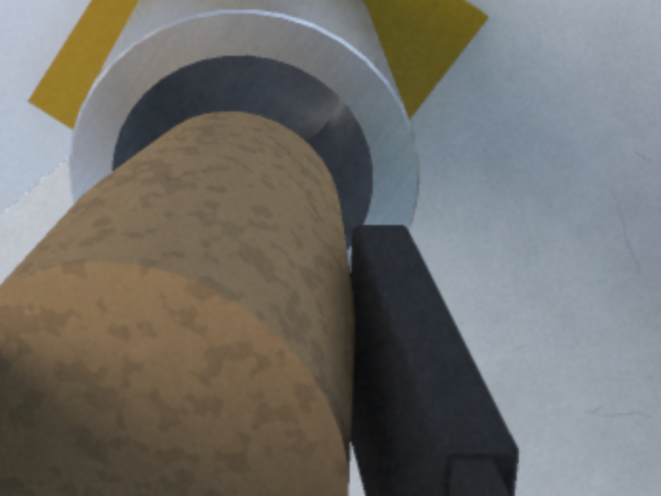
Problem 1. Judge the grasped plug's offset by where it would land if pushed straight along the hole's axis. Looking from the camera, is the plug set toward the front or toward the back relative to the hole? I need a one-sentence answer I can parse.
It is set toward the back.
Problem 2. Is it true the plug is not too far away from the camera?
No
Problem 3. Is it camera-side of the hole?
No.
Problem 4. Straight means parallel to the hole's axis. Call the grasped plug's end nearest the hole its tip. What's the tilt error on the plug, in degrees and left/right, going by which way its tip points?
9° right
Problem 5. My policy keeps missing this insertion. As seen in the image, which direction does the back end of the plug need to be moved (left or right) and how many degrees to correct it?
Right, 9 degrees
